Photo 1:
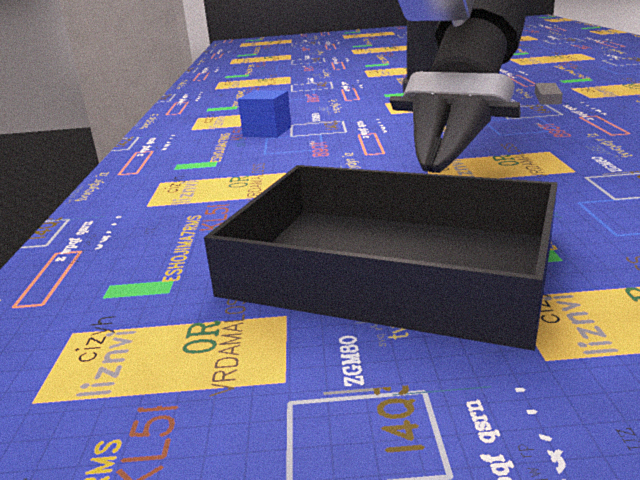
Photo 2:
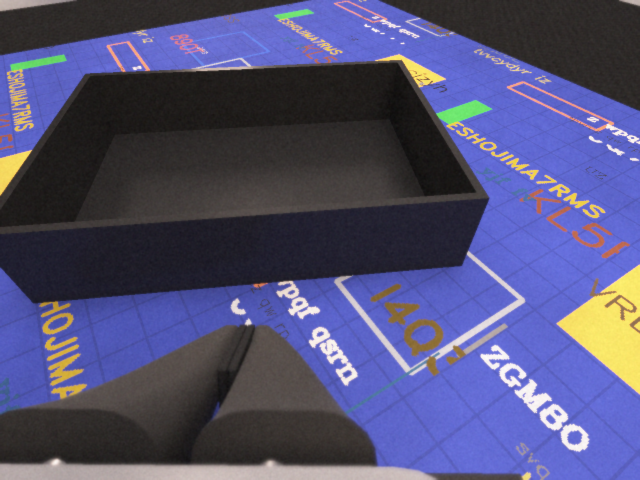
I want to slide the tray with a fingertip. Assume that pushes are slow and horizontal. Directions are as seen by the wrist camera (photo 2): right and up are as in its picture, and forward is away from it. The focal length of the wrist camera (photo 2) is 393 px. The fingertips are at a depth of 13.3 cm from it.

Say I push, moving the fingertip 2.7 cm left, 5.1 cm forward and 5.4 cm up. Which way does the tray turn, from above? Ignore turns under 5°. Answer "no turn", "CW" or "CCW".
CW

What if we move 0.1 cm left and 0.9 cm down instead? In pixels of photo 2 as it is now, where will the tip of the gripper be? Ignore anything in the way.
[246, 367]

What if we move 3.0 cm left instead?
[159, 340]
